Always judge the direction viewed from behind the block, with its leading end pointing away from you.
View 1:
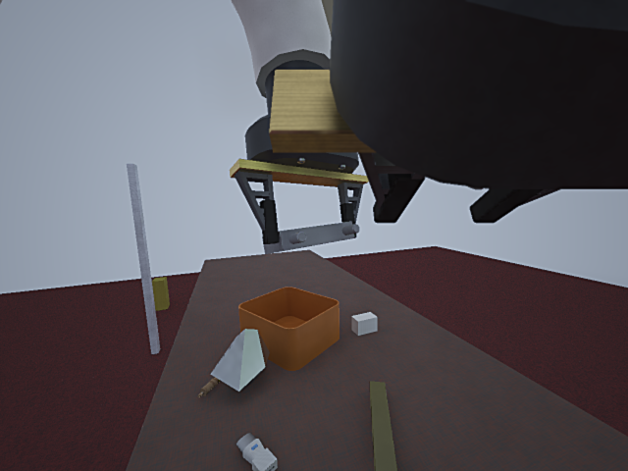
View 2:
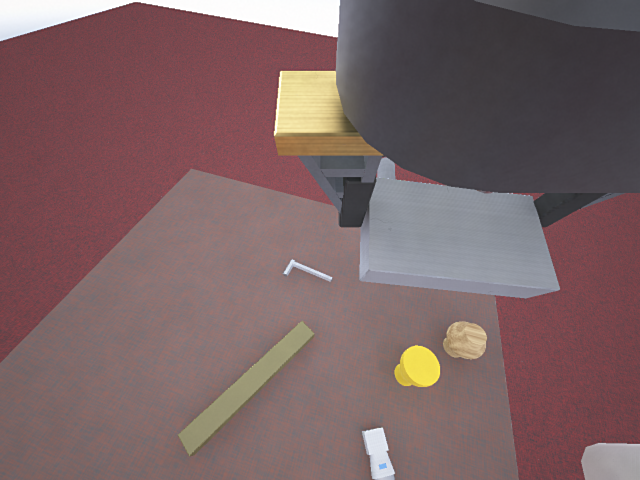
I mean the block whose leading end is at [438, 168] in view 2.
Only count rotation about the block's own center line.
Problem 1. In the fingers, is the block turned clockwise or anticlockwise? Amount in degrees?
Clockwise, 5 deg
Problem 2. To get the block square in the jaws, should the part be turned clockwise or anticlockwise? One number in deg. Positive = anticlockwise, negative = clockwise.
5
